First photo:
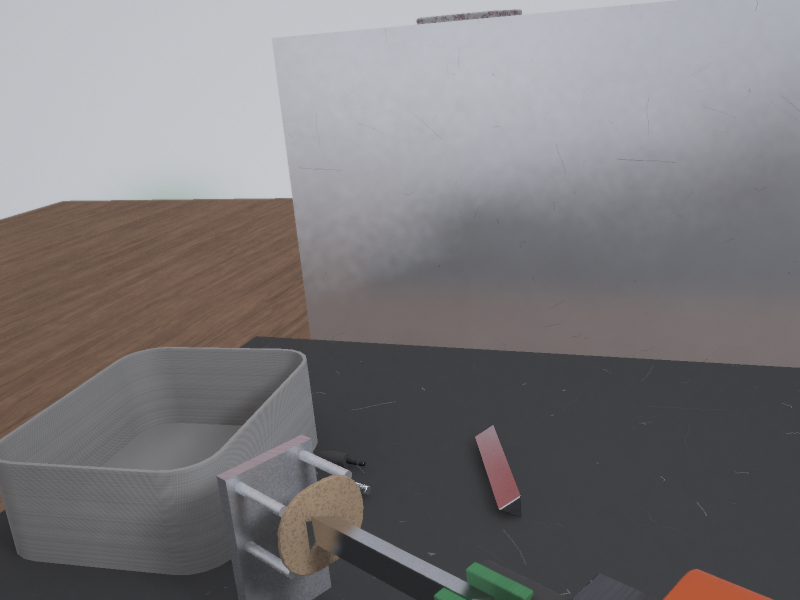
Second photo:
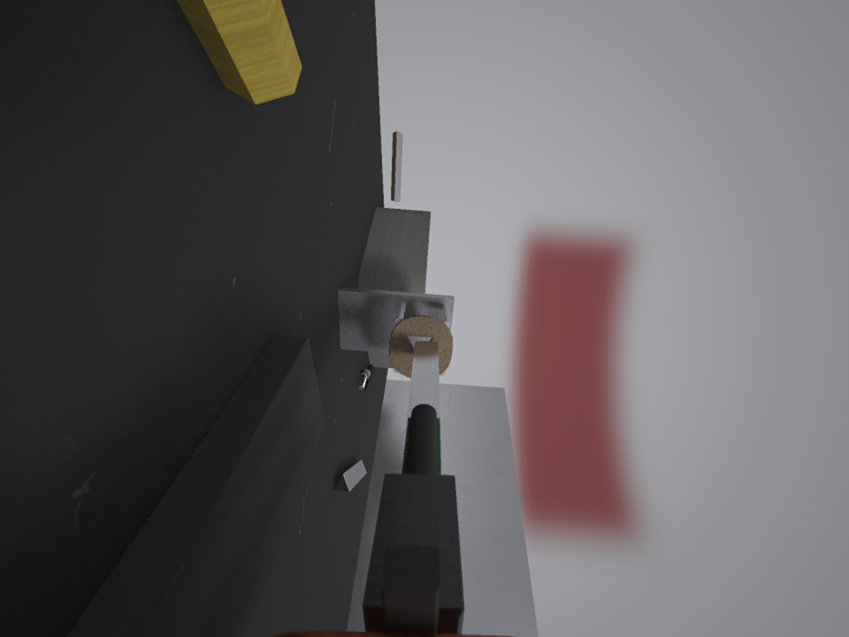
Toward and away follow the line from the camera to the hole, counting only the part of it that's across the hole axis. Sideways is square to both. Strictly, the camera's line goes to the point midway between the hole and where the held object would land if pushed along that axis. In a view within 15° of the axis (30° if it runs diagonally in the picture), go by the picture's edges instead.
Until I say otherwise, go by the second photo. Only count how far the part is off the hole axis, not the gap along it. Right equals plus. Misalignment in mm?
5.2 mm

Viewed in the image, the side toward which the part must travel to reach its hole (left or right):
Left

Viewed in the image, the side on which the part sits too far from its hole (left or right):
Right

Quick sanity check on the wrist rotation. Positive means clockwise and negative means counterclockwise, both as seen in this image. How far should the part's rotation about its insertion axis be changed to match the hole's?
3°

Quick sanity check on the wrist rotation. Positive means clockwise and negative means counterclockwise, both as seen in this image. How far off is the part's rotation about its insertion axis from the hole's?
-3°

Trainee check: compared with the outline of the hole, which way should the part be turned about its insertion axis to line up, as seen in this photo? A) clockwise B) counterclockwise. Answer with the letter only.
A
